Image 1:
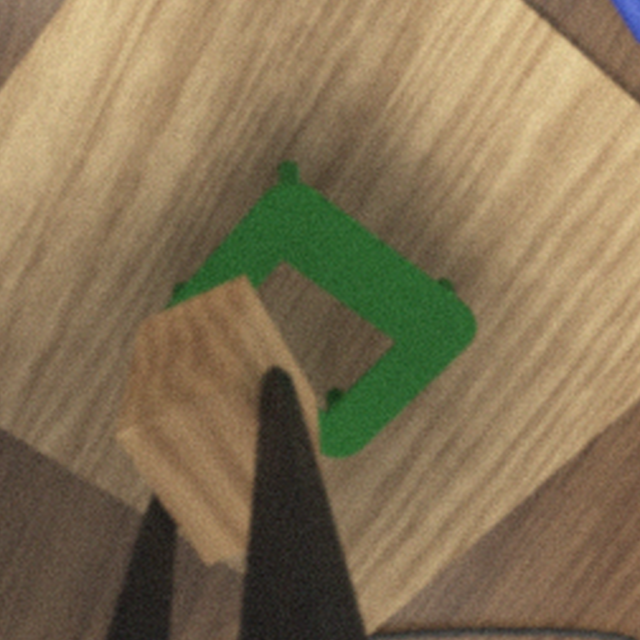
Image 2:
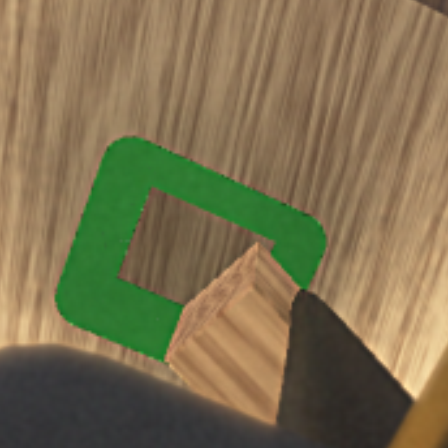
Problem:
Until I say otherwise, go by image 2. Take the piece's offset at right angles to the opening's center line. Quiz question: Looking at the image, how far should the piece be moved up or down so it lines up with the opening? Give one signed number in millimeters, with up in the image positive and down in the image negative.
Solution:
+8.4 mm

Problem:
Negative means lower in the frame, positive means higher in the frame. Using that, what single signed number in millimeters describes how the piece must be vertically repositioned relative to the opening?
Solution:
+8.4 mm

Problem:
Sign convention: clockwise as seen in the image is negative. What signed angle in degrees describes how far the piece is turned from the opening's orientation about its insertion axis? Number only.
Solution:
-24

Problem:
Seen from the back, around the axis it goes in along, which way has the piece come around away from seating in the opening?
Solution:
Clockwise

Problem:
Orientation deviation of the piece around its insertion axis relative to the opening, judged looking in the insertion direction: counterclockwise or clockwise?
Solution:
clockwise

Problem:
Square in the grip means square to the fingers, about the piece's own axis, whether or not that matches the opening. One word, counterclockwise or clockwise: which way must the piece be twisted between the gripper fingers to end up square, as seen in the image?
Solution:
counterclockwise

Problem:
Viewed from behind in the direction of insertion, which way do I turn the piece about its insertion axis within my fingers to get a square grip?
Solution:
Anticlockwise

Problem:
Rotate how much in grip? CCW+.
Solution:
+24°

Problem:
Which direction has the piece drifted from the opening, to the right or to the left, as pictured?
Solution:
It has drifted to the right.

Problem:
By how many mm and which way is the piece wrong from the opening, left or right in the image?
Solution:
18.3 mm right

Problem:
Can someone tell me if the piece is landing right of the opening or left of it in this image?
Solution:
It's landing right of it.
